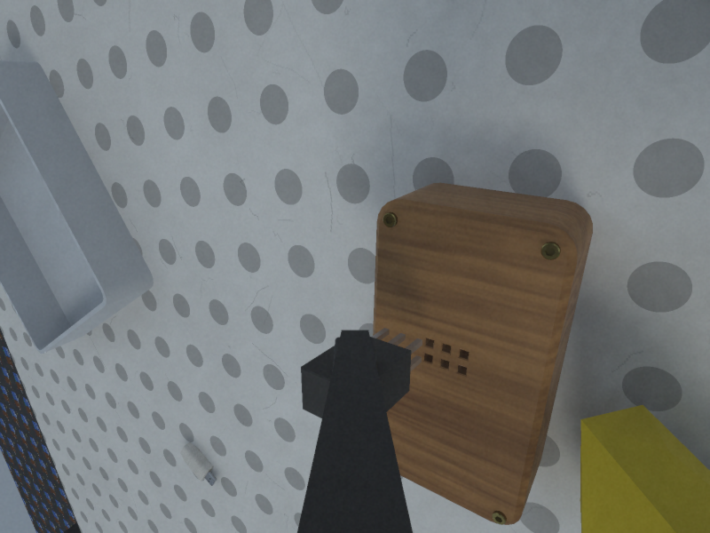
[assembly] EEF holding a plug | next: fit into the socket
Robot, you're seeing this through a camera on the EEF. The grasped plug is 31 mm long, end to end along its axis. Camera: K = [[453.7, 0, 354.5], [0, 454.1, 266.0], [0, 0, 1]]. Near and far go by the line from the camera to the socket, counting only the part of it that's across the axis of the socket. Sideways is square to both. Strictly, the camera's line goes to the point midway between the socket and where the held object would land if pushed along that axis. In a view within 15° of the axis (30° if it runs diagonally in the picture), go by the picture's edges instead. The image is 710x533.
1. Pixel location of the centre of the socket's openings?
(445, 356)

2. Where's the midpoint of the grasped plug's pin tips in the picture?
(402, 344)

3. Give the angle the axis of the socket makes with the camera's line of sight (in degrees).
38

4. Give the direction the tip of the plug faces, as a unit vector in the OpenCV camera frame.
[0.59, -0.26, 0.76]

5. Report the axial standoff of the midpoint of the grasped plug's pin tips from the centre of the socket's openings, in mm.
9.0

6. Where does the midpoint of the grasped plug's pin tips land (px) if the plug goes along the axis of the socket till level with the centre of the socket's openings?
(417, 330)

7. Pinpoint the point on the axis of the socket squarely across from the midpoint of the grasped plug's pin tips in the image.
(431, 372)

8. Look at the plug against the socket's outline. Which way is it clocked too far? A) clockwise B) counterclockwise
B

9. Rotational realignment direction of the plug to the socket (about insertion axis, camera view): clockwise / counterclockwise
clockwise

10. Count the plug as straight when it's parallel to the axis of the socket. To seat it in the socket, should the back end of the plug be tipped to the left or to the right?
right

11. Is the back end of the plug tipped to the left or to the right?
left

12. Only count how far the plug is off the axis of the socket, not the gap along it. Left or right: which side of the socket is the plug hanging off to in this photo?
left

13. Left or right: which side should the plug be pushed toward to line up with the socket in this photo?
right
